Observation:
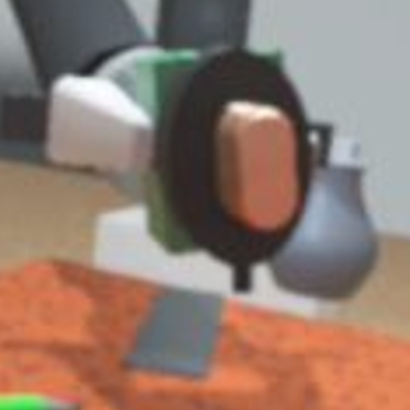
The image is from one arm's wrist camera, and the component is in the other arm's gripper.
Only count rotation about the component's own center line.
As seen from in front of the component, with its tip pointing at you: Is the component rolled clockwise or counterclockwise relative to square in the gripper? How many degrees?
counterclockwise, 11°
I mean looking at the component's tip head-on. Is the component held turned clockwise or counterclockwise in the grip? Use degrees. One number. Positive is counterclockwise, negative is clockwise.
11
